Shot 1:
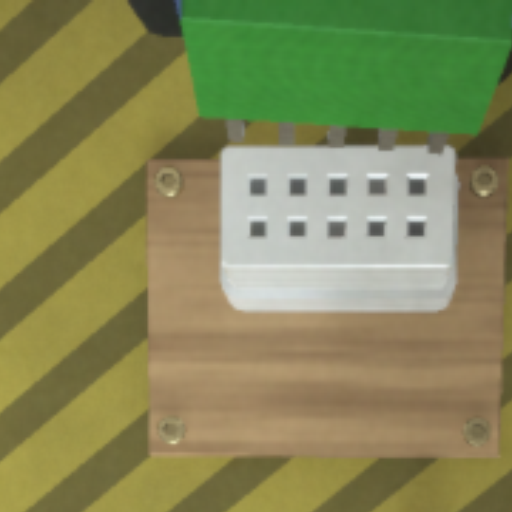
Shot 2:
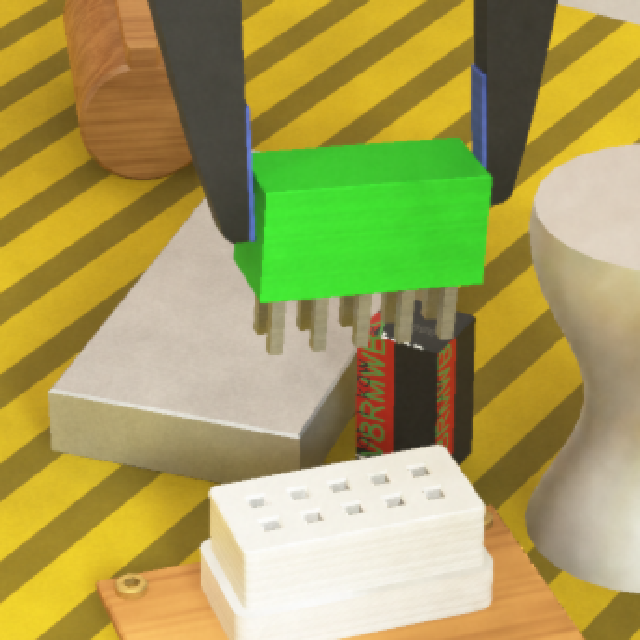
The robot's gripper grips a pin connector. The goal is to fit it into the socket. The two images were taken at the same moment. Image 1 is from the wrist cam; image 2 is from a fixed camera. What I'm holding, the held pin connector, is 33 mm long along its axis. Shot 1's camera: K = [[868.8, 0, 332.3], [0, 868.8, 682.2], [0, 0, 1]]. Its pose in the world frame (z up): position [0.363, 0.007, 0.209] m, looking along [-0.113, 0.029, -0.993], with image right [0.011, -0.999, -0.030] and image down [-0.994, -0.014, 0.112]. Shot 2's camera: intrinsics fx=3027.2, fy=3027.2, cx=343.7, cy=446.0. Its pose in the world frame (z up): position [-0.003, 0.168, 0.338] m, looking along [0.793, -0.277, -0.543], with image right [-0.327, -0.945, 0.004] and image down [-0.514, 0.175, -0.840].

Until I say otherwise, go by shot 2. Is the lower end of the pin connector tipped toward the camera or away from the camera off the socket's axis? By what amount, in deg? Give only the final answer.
3° toward
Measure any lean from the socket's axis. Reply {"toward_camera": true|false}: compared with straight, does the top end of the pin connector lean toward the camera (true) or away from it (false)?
{"toward_camera": false}
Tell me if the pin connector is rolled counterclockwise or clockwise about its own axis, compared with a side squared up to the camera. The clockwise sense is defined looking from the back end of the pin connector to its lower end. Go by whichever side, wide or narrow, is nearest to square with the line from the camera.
counterclockwise
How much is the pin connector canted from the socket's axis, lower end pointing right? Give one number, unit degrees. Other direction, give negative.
-3
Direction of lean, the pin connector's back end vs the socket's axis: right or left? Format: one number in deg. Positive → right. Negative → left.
3
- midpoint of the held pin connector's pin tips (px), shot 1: (337, 114)
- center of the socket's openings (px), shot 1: (337, 206)
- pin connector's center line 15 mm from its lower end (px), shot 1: (342, 54)
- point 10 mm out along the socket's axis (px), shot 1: (335, 183)
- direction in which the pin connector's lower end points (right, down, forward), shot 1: [-0.04, -0.08, 1.00]
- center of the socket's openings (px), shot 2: (346, 496)
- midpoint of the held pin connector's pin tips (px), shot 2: (353, 333)
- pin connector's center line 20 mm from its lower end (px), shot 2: (360, 233)
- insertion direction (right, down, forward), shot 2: [0.00, 0.84, 0.54]
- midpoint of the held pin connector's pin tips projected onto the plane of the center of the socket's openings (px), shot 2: (352, 496)
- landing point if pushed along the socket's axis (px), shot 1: (341, 208)
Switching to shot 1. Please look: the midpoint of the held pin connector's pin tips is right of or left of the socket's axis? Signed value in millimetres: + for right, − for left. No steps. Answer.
1
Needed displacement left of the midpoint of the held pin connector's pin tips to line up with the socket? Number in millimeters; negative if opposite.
1
